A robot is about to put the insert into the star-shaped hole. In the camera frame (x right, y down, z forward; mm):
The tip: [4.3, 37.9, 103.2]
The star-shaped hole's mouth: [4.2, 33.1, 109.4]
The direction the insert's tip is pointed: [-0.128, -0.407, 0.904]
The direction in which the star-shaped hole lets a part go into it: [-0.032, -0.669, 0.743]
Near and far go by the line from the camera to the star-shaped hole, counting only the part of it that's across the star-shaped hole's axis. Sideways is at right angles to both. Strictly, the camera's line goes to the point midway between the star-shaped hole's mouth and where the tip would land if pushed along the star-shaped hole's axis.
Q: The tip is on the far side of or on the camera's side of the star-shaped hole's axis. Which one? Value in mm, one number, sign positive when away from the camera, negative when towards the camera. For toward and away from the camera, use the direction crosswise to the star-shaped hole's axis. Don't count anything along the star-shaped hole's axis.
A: -0.7
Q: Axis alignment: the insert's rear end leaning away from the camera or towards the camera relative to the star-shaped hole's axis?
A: towards
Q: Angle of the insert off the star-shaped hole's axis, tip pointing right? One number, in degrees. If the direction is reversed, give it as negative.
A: -7
